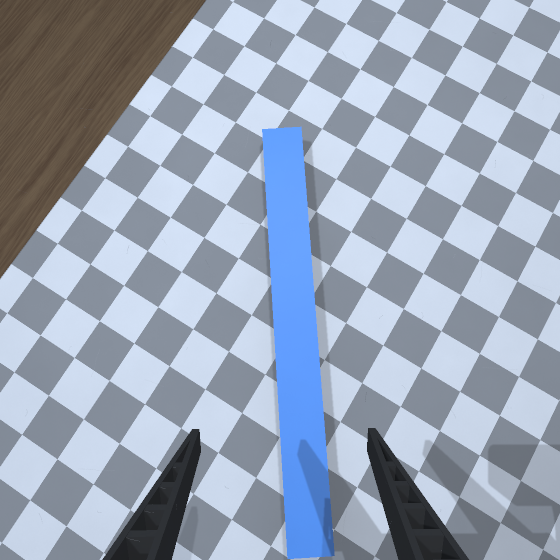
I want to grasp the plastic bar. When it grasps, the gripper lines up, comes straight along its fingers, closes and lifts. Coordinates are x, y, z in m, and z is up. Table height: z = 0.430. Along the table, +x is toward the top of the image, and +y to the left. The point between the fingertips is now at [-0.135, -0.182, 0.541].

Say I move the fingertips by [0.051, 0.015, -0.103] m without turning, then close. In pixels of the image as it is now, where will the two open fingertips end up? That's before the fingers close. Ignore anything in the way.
[212, 324] and [309, 323]

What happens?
A finger hits the plastic bar on the way in.

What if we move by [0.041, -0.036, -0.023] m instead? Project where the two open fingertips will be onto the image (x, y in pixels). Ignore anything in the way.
[290, 334] and [430, 333]

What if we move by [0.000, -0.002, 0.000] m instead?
[205, 440] and [372, 439]

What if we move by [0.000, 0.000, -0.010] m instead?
[205, 434] and [362, 433]

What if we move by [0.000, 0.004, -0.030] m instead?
[204, 425] and [344, 424]
